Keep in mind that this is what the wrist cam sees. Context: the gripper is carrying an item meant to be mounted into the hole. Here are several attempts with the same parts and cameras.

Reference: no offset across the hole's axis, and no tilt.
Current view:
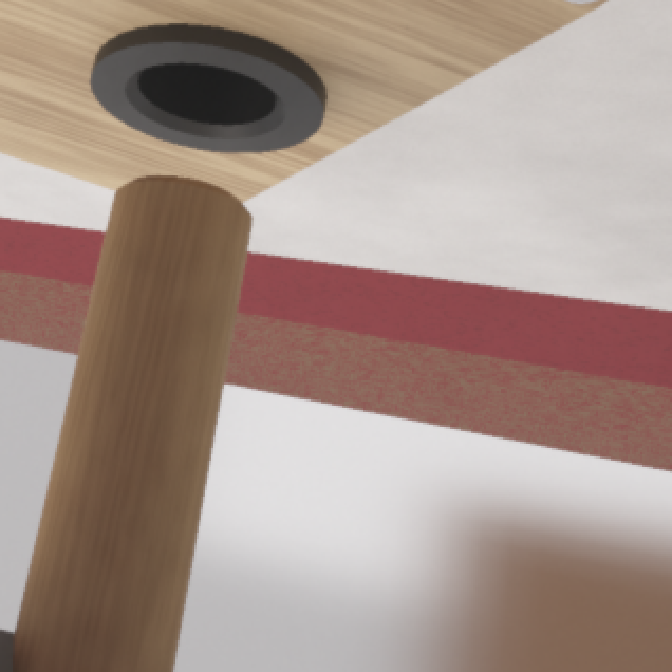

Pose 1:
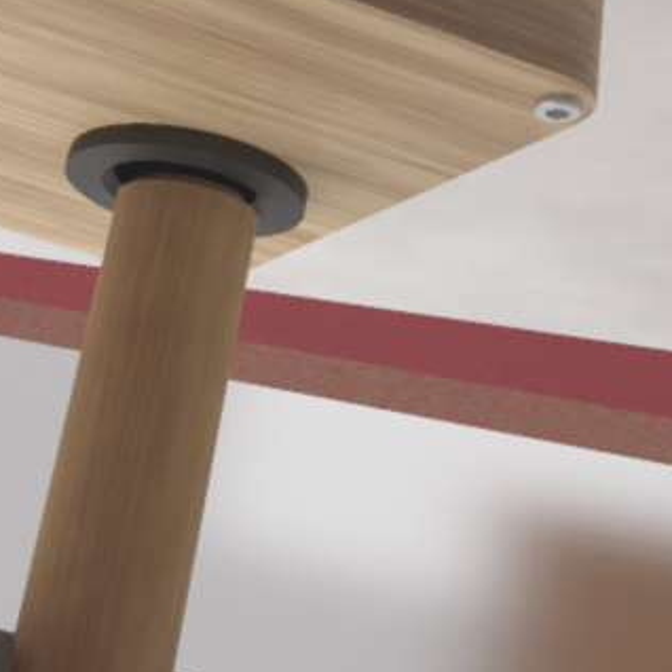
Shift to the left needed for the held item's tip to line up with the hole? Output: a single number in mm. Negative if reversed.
+1.4
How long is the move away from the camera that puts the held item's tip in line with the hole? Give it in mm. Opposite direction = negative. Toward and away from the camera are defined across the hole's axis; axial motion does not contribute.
+2.0
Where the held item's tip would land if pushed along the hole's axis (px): [190, 193]
